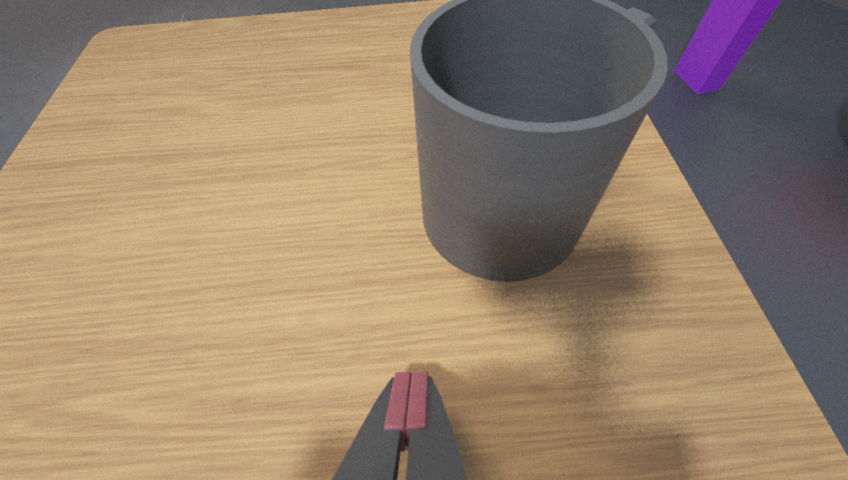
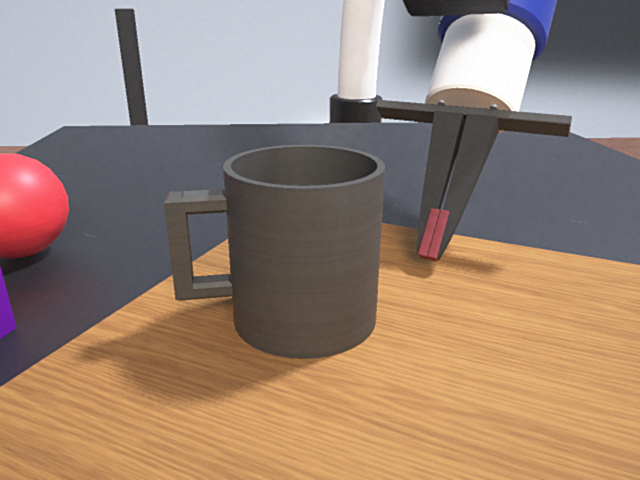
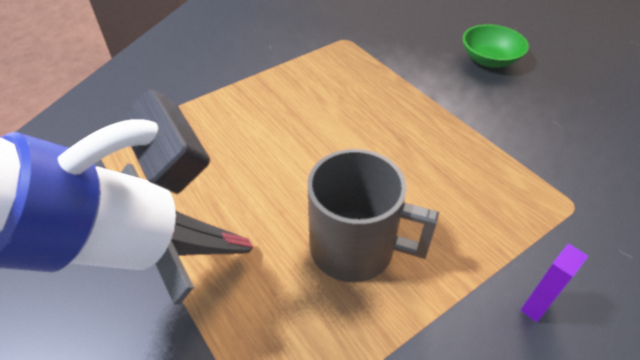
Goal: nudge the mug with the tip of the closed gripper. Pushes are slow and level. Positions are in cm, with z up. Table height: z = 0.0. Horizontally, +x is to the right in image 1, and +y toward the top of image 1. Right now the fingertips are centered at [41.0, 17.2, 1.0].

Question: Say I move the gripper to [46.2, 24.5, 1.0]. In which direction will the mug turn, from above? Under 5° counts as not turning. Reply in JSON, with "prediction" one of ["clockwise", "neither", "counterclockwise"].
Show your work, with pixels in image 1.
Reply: The push goes from [411, 381] to [528, 213].
In image 1, it goes mostly up.
The center of mass is at [521, 151]. Projected to the push's height, it's at [512, 192].
The push's line passes right of the center of mass.
Pushing up, right of the center of mass, turns it counterclockwise.
Answer: {"prediction": "counterclockwise"}

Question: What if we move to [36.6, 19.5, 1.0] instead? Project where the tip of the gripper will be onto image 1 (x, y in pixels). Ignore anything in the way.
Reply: [300, 322]

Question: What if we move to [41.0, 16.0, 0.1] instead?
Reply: [413, 423]

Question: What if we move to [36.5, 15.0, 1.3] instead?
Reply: [272, 453]
